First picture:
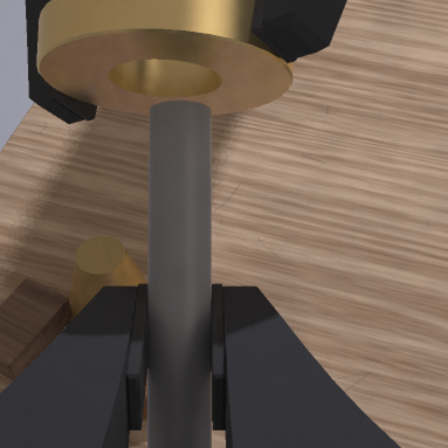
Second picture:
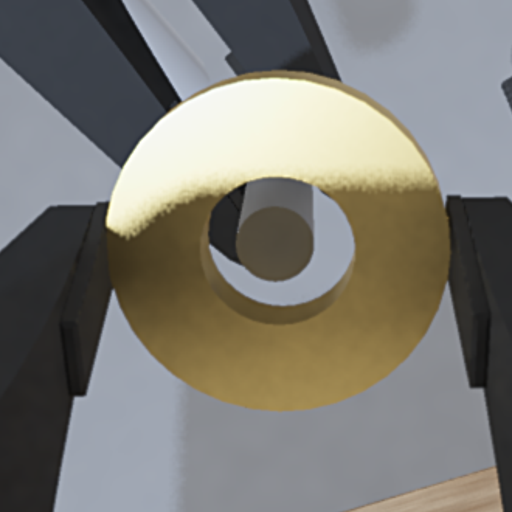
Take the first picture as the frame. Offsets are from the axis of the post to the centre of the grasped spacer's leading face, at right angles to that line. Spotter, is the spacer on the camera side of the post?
Yes
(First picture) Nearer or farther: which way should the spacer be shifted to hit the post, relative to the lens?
Farther
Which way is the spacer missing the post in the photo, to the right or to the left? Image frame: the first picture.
It's missing it to the left.
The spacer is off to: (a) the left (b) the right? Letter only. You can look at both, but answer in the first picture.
a
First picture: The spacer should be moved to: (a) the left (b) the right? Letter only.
b
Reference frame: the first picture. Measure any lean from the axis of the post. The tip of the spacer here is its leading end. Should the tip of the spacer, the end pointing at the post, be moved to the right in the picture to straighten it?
Yes
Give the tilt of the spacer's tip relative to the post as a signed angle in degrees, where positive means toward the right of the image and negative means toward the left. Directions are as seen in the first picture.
-2°
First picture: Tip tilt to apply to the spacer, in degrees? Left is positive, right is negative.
-2°
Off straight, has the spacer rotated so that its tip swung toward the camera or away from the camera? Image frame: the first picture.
Away from the camera
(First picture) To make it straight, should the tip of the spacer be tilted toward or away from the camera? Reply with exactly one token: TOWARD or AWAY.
TOWARD
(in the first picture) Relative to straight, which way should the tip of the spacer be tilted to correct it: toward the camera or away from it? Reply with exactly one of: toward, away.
toward
